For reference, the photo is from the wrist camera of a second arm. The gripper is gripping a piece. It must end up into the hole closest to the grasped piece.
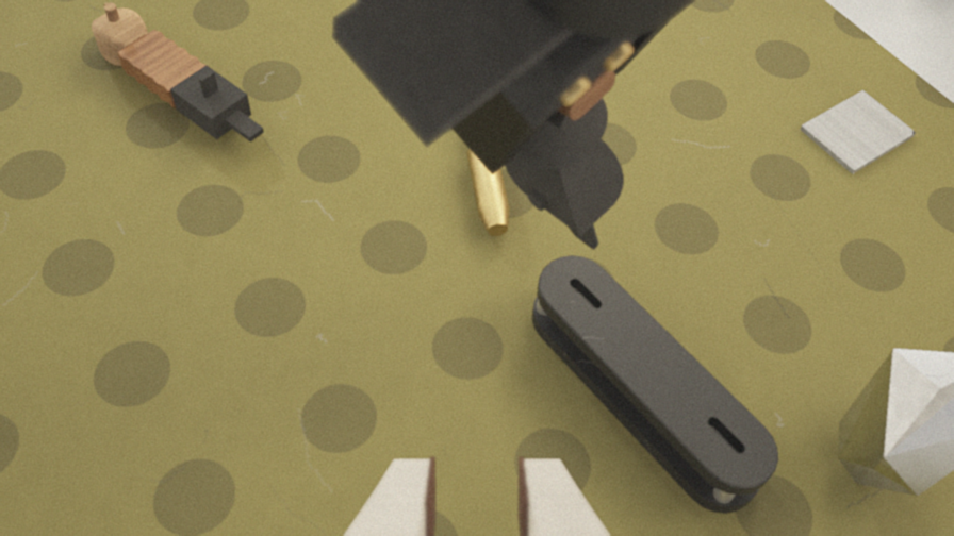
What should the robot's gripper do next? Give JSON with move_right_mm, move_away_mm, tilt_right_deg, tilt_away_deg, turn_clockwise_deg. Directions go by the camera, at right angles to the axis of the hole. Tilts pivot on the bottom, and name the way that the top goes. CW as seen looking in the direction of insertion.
{"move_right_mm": 3.6, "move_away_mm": 2.1, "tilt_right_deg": 17, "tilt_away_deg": 8, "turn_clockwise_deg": 3}
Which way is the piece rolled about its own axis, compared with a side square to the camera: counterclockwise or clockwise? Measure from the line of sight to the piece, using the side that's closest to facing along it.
counterclockwise
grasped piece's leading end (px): (585, 241)
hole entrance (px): (585, 293)
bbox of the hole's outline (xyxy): [569, 278, 601, 308]
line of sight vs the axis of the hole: 34°
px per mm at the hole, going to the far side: 3.0
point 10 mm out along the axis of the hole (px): (591, 273)
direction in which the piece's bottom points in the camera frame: [0.27, 0.52, 0.81]
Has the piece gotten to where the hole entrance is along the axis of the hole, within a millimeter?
no
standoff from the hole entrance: 25 mm
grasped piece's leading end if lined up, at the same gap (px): (601, 238)
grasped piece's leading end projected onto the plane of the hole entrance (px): (571, 296)
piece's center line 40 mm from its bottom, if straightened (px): (613, 131)
